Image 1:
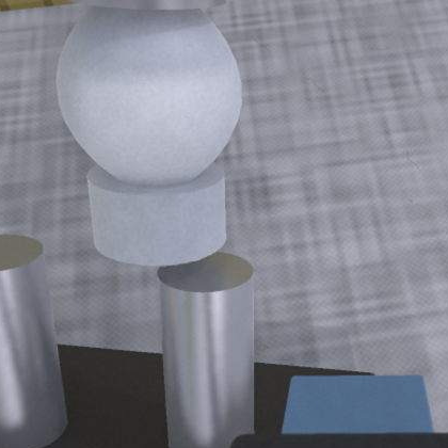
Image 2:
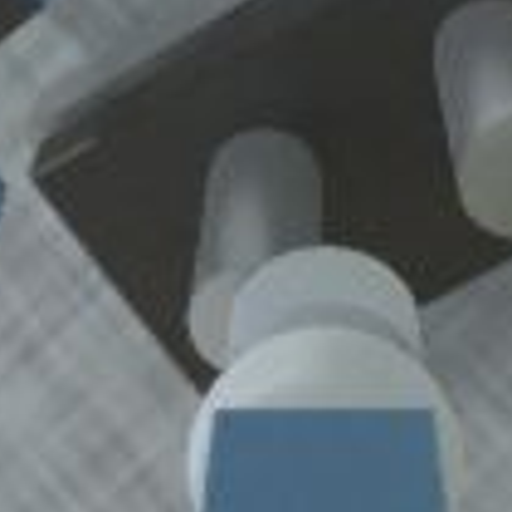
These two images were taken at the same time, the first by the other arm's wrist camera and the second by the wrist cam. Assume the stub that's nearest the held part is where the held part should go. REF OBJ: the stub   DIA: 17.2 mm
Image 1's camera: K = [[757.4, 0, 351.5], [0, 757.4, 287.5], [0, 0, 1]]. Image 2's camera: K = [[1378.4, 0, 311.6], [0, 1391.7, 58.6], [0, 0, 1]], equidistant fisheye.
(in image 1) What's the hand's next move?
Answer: Shift the held part 8 mm right and 5 mm toward the camera. Then slide it straight on.
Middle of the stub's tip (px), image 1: (205,270)
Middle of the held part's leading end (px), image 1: (161,239)
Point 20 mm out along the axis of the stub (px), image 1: (202,164)
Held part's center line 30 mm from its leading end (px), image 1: (150,72)
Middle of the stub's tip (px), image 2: (255,323)
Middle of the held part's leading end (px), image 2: (324,326)
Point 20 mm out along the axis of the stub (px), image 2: (248,418)
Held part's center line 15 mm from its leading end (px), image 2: (325,398)
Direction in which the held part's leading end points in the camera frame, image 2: [0.00, -0.38, 0.92]
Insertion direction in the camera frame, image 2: [0.00, -0.38, 0.92]
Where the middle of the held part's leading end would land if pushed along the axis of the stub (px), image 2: (324,308)
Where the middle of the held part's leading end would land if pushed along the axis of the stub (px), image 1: (162,260)
